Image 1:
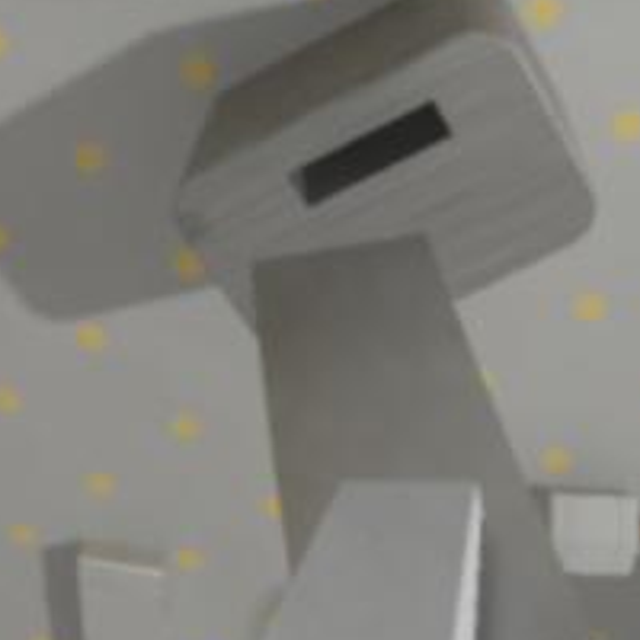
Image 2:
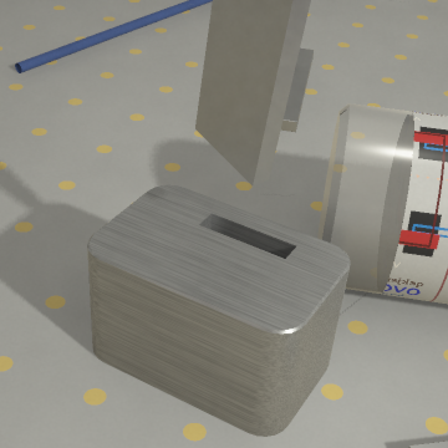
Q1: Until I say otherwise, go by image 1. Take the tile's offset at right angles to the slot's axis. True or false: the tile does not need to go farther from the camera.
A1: True

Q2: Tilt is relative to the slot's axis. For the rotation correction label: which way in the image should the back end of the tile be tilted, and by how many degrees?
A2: Left, 9°

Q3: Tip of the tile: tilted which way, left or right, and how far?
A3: 9° to the left

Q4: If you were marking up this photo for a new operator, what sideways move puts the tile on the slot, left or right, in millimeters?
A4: Right, 2.5 mm

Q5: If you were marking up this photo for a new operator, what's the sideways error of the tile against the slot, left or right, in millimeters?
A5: Left, 2.5 mm

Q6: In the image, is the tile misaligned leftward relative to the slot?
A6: Yes

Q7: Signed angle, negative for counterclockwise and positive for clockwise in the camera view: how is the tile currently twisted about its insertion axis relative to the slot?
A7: 23°

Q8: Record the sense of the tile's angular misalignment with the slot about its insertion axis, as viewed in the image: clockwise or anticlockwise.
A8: clockwise
